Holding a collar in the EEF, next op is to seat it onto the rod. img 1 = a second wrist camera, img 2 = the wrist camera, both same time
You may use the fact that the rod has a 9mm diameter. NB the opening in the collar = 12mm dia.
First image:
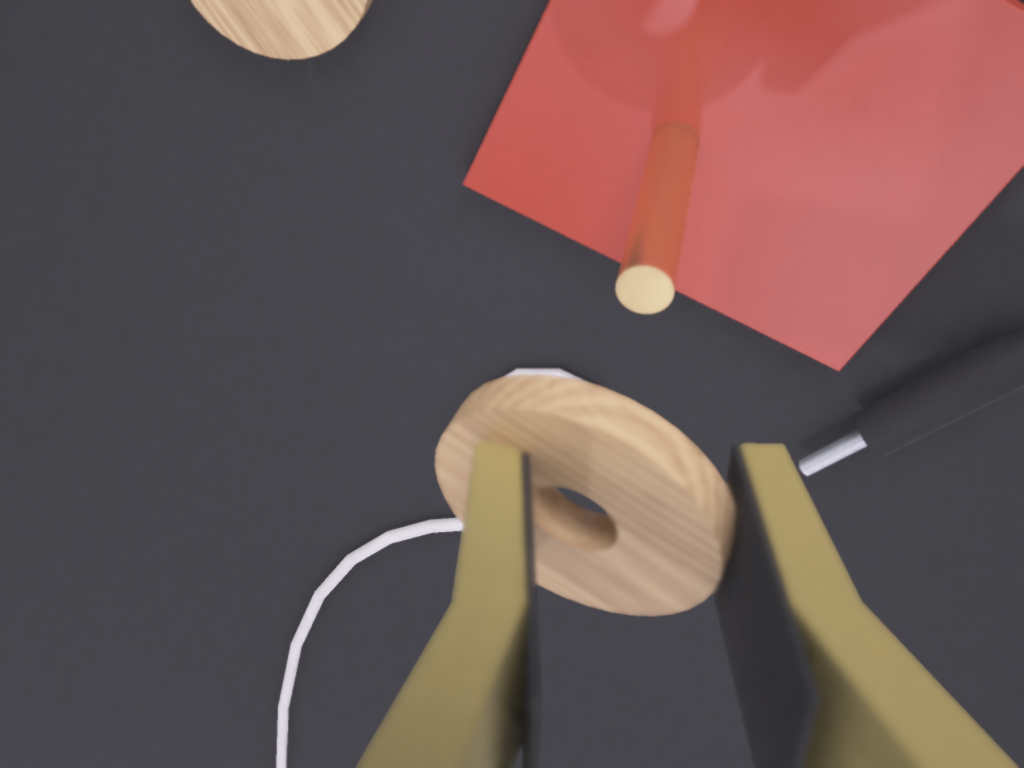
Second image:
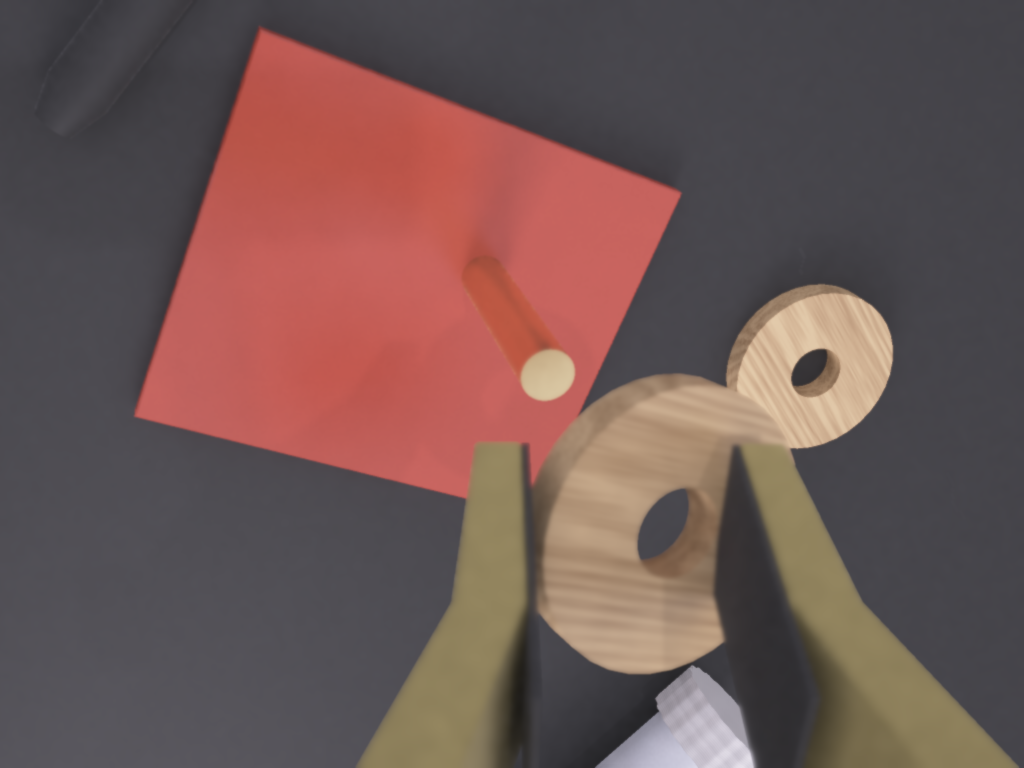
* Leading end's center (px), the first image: (591, 483)
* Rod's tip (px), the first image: (644, 290)
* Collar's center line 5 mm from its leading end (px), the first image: (575, 513)
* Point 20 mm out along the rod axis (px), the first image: (627, 371)
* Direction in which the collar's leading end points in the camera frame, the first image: [0.42, -0.69, 0.59]
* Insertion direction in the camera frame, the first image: [0.21, -0.64, 0.74]
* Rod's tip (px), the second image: (548, 375)
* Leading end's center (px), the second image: (650, 516)
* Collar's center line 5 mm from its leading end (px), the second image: (673, 530)
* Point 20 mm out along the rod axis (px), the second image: (585, 431)
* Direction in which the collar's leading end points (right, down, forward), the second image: [-0.45, -0.25, 0.85]
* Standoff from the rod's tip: 43 mm
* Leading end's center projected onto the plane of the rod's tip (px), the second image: (557, 377)
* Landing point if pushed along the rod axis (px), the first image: (634, 285)
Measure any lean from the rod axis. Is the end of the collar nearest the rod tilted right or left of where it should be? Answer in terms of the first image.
right
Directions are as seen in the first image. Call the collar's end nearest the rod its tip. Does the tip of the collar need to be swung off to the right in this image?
No.
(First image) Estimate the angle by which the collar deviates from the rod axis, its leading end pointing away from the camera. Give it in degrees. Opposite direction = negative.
-9.3
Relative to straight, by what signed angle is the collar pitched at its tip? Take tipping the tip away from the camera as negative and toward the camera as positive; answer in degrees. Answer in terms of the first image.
+9.3°
